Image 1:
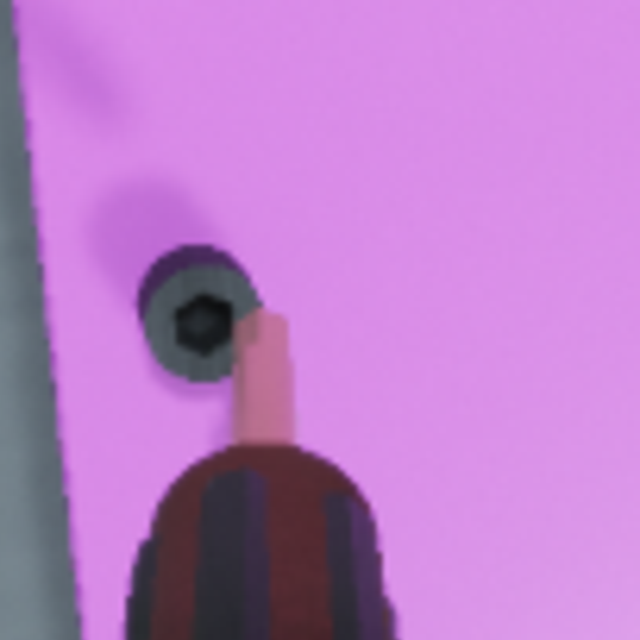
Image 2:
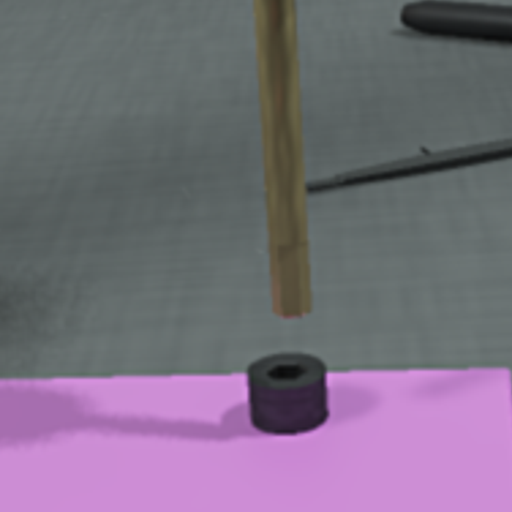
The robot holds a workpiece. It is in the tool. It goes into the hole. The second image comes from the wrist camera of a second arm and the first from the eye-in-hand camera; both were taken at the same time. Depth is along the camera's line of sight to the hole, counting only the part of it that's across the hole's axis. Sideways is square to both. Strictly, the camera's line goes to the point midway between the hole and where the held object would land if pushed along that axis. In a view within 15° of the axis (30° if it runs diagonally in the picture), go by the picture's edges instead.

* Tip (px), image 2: (292, 313)
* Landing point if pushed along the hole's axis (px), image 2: (297, 382)
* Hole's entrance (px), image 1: (205, 324)

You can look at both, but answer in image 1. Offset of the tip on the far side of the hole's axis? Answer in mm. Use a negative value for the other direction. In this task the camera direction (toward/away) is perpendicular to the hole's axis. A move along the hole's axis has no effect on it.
-0.4
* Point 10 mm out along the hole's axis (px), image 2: (281, 304)
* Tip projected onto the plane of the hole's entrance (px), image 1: (246, 300)
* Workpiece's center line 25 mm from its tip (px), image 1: (263, 435)
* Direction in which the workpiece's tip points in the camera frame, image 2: [0.08, 0.94, 0.34]
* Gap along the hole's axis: 10.4 mm
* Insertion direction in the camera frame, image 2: [0.10, 0.87, 0.48]
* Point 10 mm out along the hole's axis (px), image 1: (220, 358)
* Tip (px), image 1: (263, 334)
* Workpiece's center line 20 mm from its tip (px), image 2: (283, 164)

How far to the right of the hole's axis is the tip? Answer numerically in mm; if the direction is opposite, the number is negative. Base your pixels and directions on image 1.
4.3
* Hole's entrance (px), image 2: (286, 370)

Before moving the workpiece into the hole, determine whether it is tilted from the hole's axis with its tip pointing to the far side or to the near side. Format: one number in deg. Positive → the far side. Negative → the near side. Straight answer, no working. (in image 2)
-9
